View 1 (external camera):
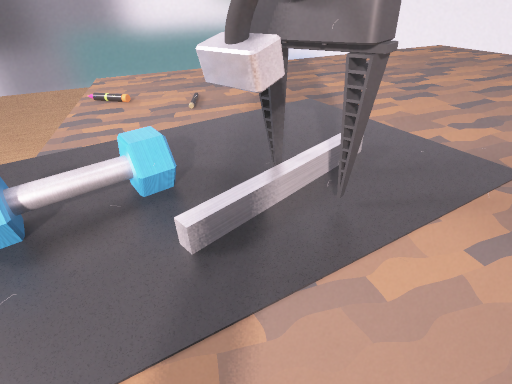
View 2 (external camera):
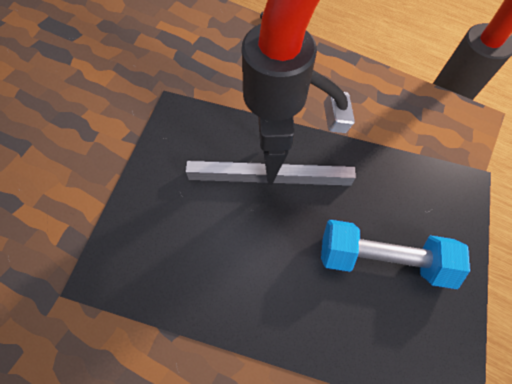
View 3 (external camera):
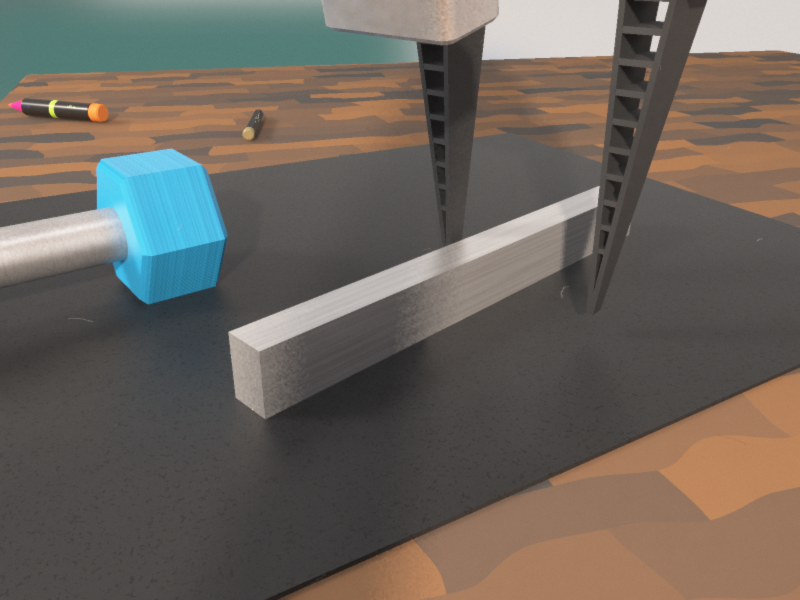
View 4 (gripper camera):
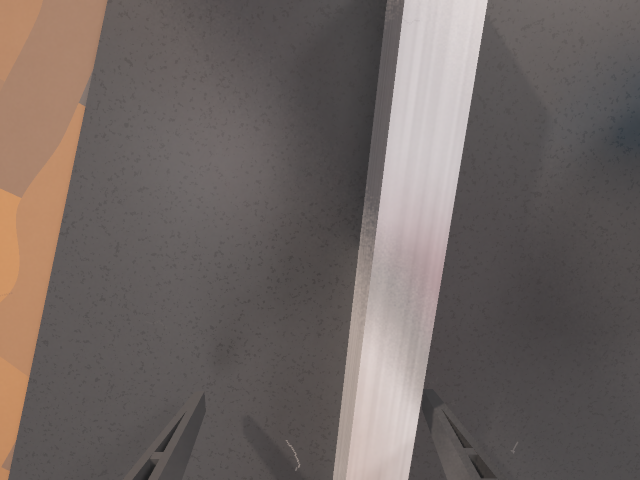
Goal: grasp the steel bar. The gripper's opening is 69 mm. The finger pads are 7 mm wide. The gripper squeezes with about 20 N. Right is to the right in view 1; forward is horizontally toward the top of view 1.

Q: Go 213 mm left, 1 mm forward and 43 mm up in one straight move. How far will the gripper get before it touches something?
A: About 66 mm
